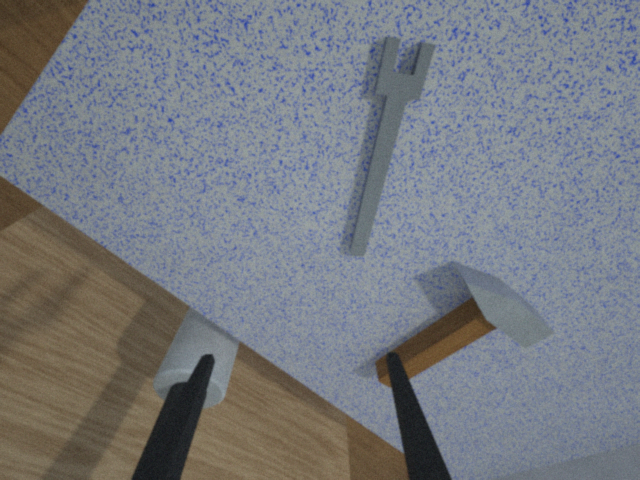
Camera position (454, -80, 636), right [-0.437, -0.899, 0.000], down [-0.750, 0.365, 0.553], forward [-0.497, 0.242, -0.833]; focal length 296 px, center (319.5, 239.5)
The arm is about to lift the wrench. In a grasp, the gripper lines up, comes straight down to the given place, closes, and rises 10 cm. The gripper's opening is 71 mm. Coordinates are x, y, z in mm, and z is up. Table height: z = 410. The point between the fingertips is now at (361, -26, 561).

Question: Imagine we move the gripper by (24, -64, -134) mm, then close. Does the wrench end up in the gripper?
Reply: No.

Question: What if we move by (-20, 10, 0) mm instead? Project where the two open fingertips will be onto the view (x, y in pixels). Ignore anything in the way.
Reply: (223, 387) and (380, 386)

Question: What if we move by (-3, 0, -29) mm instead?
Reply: (234, 308) and (377, 306)
